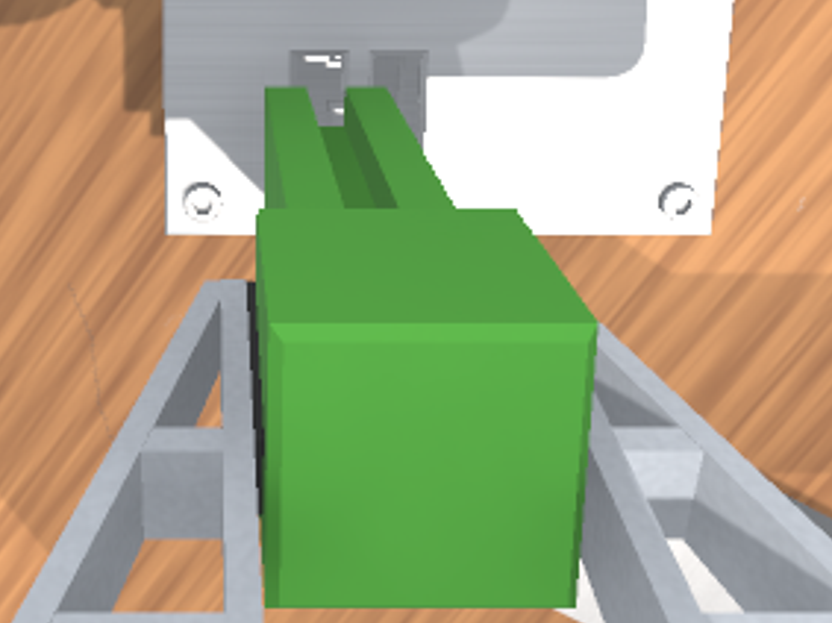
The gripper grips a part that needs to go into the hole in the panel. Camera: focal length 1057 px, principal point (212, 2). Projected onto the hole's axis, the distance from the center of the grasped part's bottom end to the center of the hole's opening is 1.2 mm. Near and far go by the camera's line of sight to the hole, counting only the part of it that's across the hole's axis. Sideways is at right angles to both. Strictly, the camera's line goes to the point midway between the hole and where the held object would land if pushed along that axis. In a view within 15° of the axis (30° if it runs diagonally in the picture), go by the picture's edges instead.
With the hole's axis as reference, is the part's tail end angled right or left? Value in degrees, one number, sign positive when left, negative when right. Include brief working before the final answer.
Tip at (324, 144)
50 mm back along its center line: (379, 319)
If it were straight, that would be at (379, 319)
The difference has a component of 0.0 px right
At about 10.66 px/mm, that's 0.0 / 10.66 = 0.0 mm
Its tail end leans asin(0.0 / 50) = 0° that way
Final answer: 0
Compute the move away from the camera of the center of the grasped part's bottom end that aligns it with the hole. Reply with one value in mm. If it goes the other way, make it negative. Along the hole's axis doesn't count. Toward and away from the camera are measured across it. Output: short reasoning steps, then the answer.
Tip at (324, 144), hole at (357, 117)
Gap along the axis ≈ 1.2 mm
Pushed straight in, it lands at (323, 141)
Its miss has a component of 10.9 px away from the camera
Scale that way ≈ 6.76 px/mm
Offset = 10.9 / 6.76 = 1.6 mm
Final answer: -1.6
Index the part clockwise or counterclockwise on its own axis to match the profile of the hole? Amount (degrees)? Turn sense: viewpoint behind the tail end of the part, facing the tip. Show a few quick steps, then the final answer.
Across its tip, its midline runs from (264, 144) to (384, 144)
Matched to the hole, that would run from (264, 144) to (384, 144)
So it's rolled about 0°
Final answer: 0 deg
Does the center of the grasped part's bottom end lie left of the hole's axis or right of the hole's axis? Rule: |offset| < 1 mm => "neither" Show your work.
Tip at (324, 144), hole at (357, 117)
Gap along the axis ≈ 1.2 mm
Pushed straight in, it lands at (323, 141)
Its miss has a component of 40.1 px left
Scale that way ≈ 7.11 px/mm
Offset = 40.1 / 7.11 = 5.6 mm
Final answer: Left
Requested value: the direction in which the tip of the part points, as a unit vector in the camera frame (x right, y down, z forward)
[0.00, -0.20, 0.98]
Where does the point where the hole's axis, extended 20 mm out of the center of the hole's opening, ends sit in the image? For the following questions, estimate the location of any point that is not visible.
(379, 167)
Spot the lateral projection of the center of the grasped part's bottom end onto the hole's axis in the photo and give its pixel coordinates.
(358, 120)
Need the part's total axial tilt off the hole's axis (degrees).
0 deg
